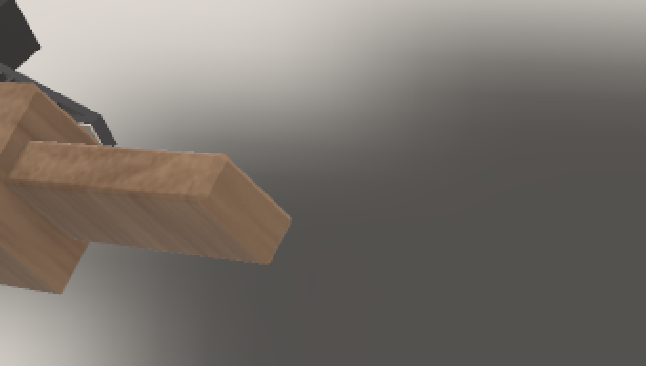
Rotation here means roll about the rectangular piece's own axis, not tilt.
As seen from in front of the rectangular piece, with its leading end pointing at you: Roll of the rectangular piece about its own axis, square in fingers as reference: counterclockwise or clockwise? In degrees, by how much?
counterclockwise, 20°

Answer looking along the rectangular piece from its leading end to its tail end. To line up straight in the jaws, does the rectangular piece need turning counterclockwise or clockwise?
clockwise

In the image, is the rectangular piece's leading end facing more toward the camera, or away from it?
toward
